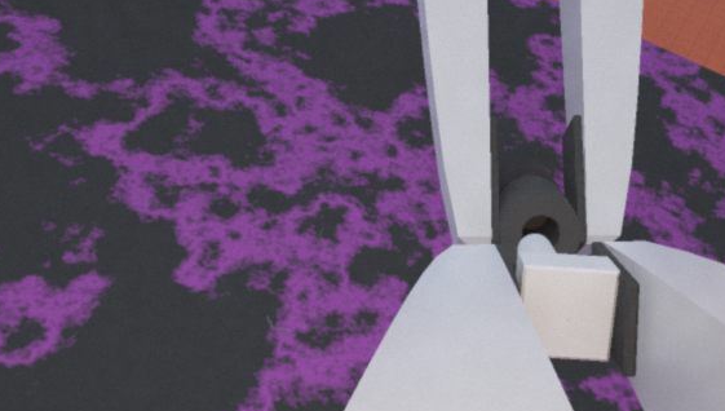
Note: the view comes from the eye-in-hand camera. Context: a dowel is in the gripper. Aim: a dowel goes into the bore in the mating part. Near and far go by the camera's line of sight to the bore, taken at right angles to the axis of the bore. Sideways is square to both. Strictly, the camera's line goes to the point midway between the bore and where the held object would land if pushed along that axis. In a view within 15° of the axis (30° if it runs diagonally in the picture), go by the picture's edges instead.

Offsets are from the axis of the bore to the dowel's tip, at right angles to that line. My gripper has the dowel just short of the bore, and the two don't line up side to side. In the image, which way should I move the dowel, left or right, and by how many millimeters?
Right, 2.7 mm

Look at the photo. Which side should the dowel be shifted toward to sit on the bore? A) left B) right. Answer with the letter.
B

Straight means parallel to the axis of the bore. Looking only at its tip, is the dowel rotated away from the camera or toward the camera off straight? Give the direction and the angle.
Away from the camera, 4°
